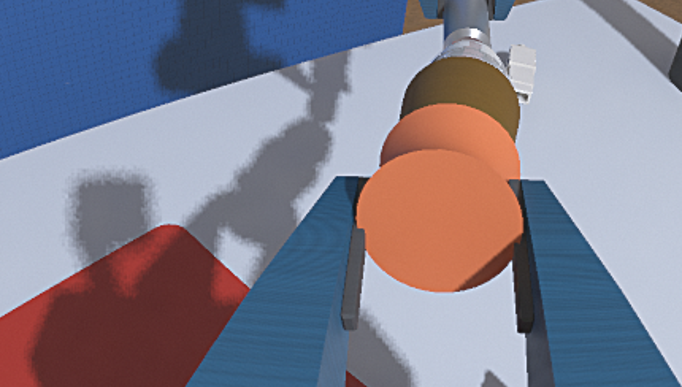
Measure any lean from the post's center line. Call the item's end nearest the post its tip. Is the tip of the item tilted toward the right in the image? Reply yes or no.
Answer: yes
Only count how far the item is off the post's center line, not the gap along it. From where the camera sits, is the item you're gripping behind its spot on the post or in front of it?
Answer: In front
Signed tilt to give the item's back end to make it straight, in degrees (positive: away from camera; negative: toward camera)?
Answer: +18.6°
